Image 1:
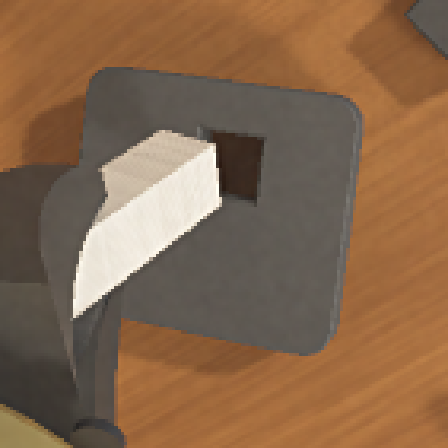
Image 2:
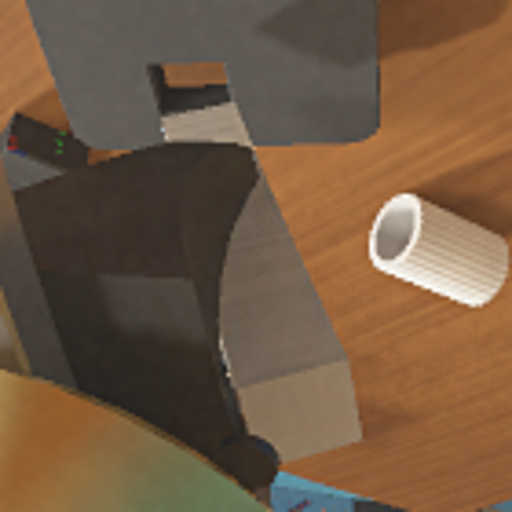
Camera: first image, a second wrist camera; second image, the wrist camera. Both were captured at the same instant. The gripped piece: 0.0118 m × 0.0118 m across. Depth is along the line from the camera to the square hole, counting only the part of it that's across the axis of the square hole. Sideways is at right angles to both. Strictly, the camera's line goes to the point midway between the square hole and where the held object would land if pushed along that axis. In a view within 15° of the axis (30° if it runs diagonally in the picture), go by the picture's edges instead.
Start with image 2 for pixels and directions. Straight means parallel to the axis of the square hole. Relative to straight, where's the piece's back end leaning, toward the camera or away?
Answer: It's leaning toward the camera.
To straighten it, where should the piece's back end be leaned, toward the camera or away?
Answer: It should be leaned away from the camera.
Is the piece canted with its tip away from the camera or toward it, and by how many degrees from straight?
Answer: Tip away from the camera, 28°
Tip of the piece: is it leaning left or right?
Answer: Left.
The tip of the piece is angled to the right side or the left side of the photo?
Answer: It is angled to the left side.
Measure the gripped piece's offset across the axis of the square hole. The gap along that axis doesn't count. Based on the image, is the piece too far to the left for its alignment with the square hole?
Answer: No
